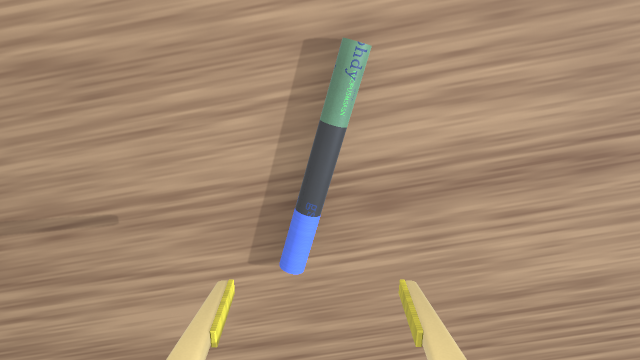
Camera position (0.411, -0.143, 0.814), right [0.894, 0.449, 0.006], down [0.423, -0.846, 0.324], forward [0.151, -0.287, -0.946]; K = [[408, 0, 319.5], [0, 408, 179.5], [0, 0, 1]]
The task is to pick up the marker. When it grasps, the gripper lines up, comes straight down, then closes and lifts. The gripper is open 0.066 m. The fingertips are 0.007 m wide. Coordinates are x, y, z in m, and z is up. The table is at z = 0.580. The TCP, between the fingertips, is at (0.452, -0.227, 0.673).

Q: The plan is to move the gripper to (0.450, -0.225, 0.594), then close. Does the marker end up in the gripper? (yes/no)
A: no
